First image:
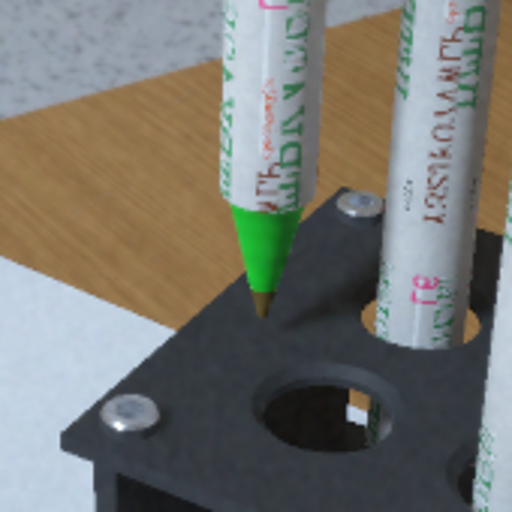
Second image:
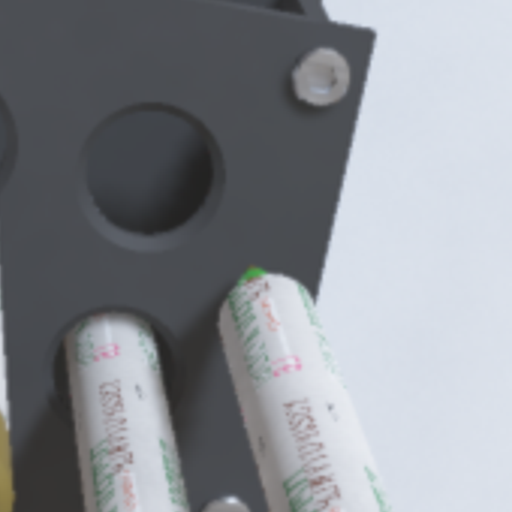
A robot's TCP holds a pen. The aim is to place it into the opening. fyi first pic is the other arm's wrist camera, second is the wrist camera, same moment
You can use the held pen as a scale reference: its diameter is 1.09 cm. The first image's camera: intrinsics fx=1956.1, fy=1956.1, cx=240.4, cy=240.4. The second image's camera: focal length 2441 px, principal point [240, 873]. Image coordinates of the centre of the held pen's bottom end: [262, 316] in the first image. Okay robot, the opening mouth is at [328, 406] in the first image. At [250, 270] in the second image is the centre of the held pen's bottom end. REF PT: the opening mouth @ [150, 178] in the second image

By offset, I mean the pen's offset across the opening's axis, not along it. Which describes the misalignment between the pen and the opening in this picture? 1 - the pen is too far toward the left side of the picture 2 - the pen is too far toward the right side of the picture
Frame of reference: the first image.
1
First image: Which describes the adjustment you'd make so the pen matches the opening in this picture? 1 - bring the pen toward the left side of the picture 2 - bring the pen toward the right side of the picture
2
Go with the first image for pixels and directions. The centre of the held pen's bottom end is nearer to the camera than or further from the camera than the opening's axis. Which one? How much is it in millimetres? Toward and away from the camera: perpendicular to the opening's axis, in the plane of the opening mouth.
Further, 12.8 mm
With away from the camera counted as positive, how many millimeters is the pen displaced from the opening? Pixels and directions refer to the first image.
12.8 mm
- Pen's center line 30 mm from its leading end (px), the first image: [272, 86]
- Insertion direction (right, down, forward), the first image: [-0.03, 0.86, 0.51]
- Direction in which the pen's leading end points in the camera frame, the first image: [-0.03, 0.86, 0.51]
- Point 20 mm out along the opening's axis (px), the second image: [164, 235]
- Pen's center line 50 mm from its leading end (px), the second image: [306, 439]
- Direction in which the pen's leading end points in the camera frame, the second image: [-0.11, -0.54, 0.83]
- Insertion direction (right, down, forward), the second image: [-0.11, -0.55, 0.83]
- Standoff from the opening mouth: 3.2 mm
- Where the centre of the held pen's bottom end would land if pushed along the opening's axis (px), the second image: [247, 260]
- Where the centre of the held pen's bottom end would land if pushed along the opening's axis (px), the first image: [261, 338]
